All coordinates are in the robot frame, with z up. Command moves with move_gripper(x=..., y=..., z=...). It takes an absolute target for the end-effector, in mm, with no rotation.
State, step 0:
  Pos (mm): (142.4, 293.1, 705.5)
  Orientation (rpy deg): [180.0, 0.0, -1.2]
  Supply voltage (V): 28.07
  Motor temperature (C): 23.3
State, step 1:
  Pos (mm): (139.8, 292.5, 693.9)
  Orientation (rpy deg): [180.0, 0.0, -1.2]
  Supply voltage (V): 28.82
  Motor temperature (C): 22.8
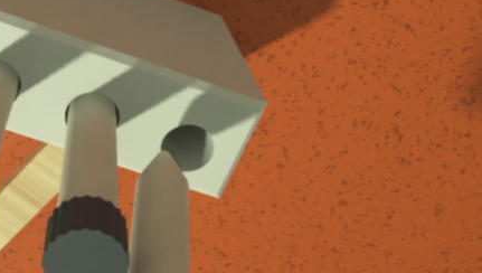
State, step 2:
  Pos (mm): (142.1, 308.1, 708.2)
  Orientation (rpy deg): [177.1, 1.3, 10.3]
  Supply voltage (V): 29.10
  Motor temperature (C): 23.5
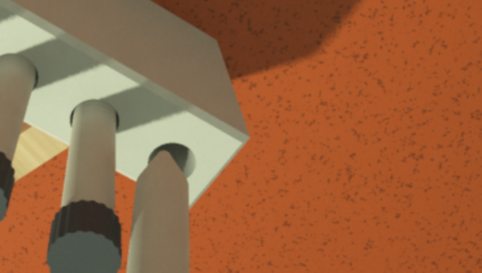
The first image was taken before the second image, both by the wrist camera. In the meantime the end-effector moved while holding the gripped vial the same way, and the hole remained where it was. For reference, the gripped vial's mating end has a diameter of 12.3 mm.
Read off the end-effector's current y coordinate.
308.1

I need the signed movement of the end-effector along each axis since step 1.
(2.3, 15.6, 14.3)

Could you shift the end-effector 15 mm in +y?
move_gripper(x=142.1, y=323.1, z=708.2)

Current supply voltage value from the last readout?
29.10 V
